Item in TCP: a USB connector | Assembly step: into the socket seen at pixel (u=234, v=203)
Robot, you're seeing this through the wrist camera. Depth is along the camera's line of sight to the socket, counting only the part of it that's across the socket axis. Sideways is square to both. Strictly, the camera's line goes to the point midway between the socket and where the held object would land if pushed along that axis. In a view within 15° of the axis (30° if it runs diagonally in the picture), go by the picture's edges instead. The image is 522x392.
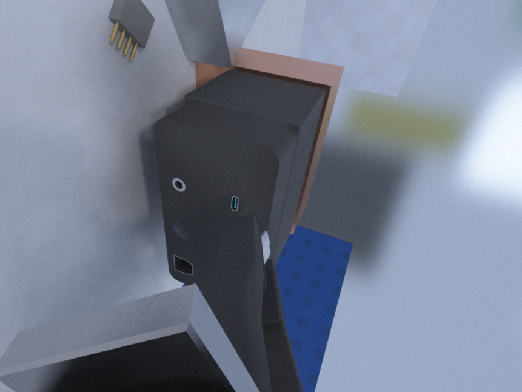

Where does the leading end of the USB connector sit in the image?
[266, 237]
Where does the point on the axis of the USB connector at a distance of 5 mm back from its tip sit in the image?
[262, 243]
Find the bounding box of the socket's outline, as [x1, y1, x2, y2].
[231, 196, 237, 210]
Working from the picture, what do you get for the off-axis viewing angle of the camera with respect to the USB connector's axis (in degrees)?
37.8 degrees
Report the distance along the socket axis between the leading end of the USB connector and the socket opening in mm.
10 mm
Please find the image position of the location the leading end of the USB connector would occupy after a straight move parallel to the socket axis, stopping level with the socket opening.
[272, 225]
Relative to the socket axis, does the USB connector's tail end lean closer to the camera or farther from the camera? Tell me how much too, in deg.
closer, 7.4 degrees
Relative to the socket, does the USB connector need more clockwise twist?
Yes.
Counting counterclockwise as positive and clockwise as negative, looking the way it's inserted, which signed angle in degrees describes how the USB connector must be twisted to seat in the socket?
-25.2°
